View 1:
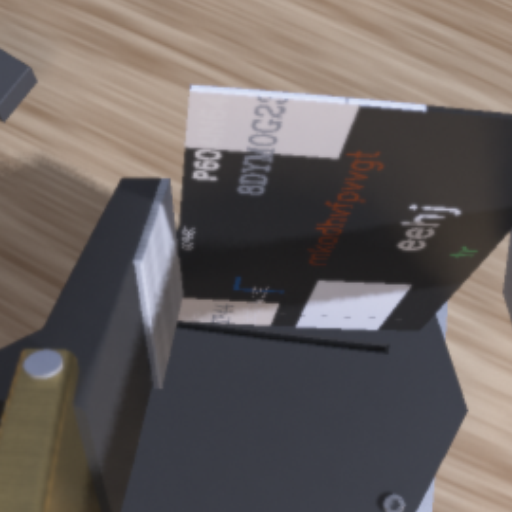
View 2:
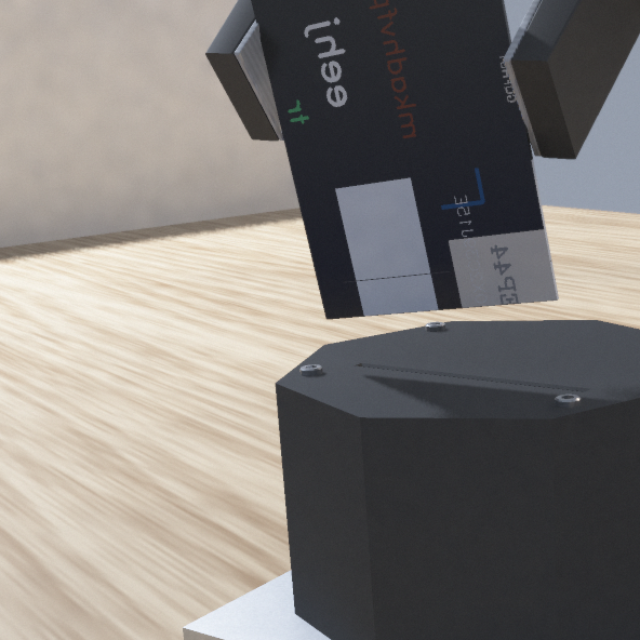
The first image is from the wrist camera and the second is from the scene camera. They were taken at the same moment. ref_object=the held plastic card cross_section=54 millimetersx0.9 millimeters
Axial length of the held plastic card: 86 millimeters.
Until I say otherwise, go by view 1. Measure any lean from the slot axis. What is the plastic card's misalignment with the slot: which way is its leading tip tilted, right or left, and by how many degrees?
Left, 7 degrees
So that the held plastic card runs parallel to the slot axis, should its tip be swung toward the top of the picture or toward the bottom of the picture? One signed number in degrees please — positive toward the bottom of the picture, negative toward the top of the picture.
-6
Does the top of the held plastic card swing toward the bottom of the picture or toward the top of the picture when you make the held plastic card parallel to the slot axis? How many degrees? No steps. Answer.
Down, 6°
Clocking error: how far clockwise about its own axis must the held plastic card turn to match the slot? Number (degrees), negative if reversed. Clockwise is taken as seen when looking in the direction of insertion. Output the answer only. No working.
6
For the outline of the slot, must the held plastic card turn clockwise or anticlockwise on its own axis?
Clockwise
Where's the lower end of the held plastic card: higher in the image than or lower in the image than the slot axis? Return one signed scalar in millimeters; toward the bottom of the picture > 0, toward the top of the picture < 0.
0.5
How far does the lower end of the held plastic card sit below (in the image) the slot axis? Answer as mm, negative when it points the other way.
0.5
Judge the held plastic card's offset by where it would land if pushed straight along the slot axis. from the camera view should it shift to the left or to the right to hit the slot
to the left
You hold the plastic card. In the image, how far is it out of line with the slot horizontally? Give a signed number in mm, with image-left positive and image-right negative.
-6.3 mm
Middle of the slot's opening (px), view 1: (269, 335)
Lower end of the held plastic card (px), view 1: (298, 325)
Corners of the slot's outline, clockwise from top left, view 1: (156, 317), (383, 345), (382, 351), (155, 323)
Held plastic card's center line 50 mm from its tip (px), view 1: (347, 227)
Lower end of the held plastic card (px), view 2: (436, 310)
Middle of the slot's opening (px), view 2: (466, 376)
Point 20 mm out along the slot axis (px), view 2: (461, 279)
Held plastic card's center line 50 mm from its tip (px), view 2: (384, 62)
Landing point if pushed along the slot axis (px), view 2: (440, 373)
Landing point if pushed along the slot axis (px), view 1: (296, 338)
